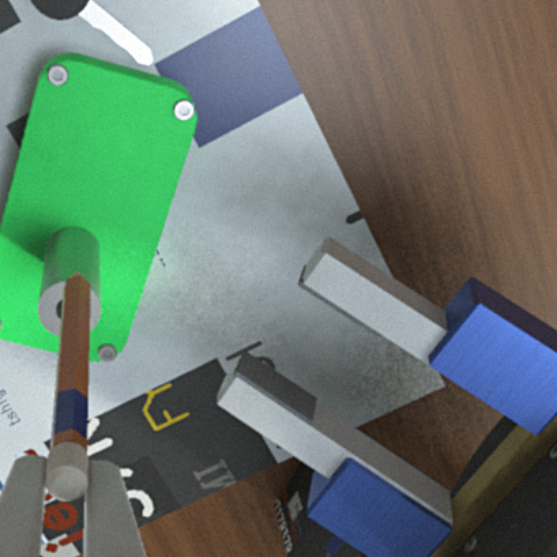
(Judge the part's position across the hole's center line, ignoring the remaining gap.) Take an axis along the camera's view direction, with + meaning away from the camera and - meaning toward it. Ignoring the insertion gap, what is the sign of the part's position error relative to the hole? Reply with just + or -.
-
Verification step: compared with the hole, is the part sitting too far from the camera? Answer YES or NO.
NO
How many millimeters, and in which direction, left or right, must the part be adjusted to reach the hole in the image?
1.7 mm, left
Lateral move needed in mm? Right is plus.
-1.7 mm
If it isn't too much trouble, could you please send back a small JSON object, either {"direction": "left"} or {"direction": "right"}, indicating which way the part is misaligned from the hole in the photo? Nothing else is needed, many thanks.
{"direction": "right"}
